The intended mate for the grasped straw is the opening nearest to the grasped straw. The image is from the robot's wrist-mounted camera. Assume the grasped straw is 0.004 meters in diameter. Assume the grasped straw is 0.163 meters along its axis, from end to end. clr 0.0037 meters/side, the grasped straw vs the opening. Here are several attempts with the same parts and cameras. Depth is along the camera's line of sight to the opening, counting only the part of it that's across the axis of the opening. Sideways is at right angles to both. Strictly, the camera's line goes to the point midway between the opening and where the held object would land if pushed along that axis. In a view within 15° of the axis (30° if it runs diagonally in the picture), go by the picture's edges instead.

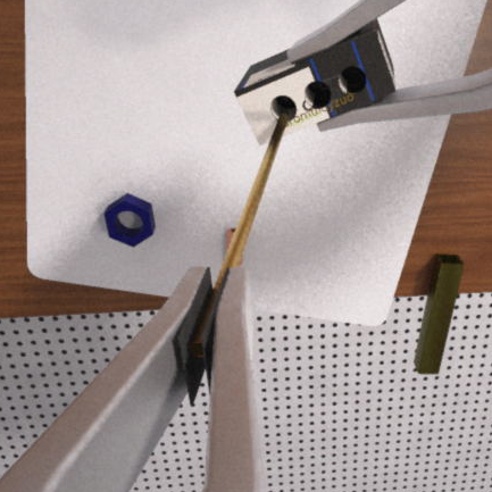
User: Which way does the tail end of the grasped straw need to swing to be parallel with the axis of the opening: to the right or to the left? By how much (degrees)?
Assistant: 0°
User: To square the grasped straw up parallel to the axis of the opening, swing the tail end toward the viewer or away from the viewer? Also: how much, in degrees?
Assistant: 0°
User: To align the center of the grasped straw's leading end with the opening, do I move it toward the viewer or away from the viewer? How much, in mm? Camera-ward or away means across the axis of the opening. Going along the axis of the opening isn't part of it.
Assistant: toward, 3 mm
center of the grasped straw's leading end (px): (283, 118)

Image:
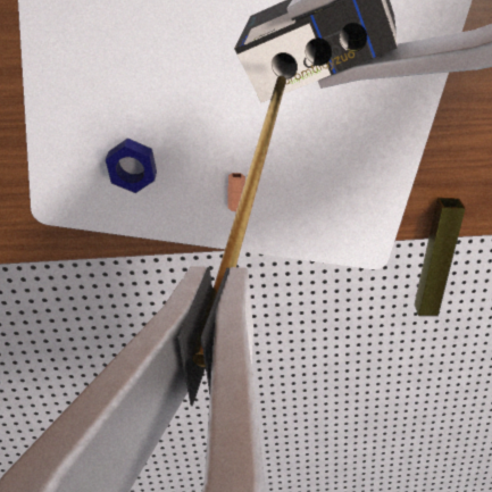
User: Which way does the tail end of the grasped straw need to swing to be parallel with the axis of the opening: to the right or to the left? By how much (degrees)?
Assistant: 0°
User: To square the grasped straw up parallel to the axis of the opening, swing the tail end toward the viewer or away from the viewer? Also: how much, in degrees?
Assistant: 0°
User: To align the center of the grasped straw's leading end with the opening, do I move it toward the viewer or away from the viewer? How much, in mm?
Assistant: toward, 2 mm
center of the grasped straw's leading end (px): (281, 80)
